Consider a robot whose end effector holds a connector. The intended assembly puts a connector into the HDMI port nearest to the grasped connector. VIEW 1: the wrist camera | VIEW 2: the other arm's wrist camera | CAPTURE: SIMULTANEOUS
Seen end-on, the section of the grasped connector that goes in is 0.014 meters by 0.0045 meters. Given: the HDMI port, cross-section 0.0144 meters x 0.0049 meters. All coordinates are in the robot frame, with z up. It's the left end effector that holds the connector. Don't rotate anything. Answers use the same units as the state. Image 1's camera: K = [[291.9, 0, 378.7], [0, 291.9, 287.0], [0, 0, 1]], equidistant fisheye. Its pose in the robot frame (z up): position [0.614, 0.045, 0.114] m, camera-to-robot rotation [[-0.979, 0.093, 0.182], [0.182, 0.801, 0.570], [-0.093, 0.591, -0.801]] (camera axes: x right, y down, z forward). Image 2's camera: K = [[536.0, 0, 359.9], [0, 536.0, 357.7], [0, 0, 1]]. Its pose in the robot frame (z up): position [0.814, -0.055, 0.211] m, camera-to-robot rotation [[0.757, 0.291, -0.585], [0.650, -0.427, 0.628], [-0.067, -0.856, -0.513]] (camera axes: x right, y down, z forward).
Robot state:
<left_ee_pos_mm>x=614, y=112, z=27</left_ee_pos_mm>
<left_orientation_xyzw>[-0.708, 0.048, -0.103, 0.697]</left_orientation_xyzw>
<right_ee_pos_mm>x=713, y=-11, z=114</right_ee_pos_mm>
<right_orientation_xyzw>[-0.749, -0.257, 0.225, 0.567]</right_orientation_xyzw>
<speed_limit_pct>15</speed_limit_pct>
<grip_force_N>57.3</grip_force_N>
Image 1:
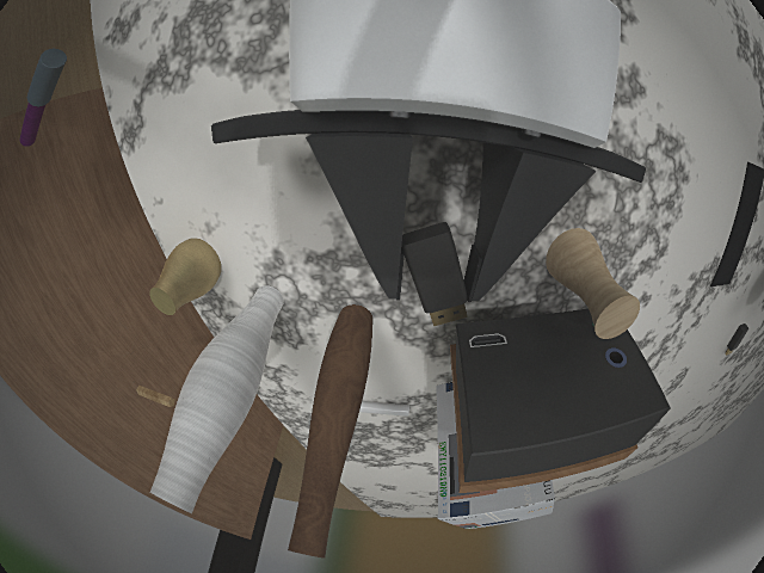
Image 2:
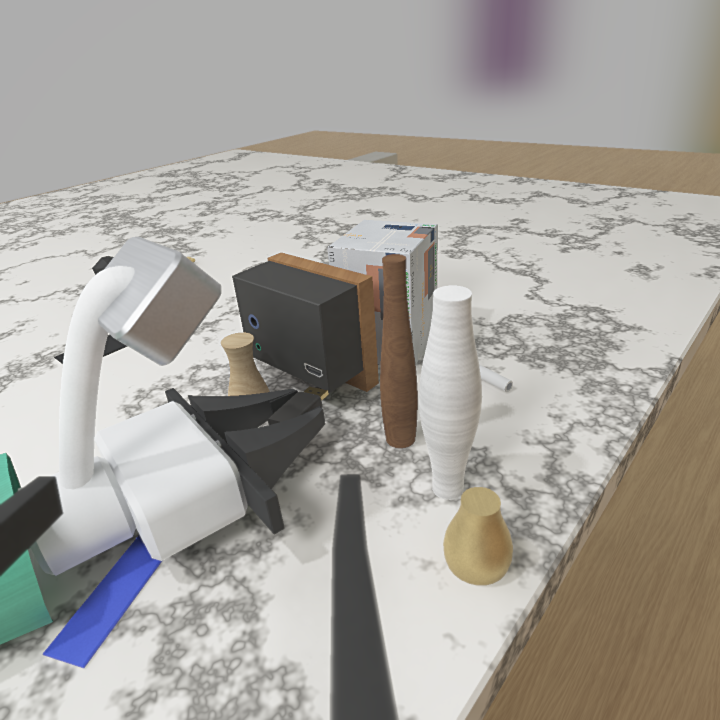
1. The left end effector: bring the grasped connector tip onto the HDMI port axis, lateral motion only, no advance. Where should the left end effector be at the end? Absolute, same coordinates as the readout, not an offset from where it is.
x=598, y=112, z=30
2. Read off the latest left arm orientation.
[-0.708, 0.048, -0.103, 0.697]
